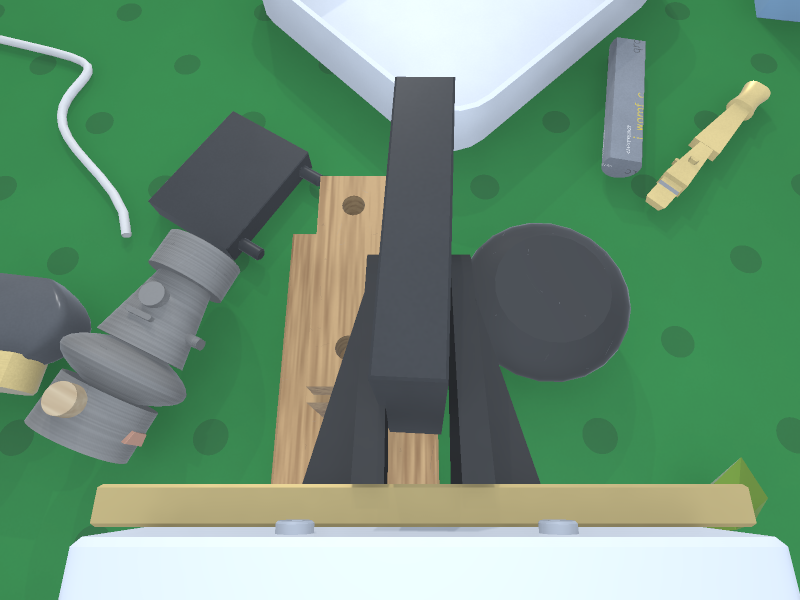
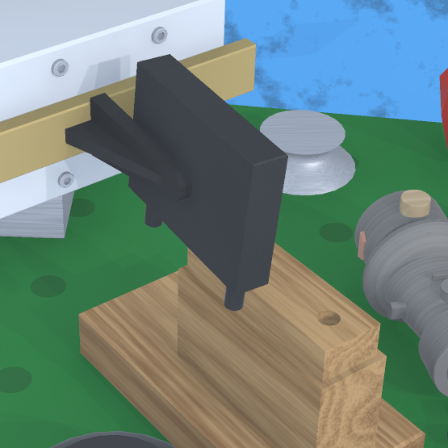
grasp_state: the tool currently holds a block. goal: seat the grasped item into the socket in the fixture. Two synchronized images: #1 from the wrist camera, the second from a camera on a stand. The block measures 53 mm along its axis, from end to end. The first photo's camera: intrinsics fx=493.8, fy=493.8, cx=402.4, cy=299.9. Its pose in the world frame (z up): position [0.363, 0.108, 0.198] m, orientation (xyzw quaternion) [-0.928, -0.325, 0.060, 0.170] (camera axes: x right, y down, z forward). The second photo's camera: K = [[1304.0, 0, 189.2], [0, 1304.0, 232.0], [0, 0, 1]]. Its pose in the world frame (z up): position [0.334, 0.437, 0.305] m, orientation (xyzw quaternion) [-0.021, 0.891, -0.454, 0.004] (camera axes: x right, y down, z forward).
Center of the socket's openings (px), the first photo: (350, 272)
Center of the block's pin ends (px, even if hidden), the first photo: (421, 328)
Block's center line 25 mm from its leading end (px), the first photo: (420, 284)
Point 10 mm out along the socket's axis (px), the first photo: (346, 256)
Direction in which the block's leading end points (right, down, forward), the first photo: [0.05, 0.41, 0.91]
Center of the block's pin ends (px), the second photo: (191, 263)
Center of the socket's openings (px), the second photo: (280, 279)
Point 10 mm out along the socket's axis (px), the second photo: (282, 251)
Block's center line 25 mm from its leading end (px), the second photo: (199, 192)
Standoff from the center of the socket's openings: 4 mm
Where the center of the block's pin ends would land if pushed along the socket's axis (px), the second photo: (191, 273)
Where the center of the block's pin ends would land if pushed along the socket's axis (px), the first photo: (421, 332)
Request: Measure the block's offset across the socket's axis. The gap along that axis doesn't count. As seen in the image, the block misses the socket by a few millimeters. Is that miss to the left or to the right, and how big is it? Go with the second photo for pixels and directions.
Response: To the left, 25 mm
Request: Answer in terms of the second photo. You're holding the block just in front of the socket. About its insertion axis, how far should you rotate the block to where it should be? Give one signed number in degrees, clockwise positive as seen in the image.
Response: -3°
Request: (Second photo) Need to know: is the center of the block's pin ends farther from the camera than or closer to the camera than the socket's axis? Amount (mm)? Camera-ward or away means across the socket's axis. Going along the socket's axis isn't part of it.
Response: 1 mm farther
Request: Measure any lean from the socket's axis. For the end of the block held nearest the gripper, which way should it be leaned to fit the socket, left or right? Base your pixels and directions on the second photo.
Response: left
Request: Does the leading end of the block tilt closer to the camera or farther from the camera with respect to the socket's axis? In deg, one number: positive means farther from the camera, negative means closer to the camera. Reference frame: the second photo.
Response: 1
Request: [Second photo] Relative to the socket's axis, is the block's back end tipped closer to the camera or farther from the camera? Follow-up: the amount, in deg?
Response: 1° closer
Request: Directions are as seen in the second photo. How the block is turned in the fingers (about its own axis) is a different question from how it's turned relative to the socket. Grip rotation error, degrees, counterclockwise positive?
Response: -3°
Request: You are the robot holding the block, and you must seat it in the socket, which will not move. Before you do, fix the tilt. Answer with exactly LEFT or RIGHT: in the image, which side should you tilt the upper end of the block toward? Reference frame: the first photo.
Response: RIGHT
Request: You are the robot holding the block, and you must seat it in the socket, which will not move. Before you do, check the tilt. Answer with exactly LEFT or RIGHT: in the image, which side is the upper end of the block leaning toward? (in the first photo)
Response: LEFT
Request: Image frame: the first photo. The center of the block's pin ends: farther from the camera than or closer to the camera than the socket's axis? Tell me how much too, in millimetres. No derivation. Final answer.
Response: 19 mm closer
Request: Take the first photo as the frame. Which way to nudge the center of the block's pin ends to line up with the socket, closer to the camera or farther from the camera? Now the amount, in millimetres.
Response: 19 mm farther
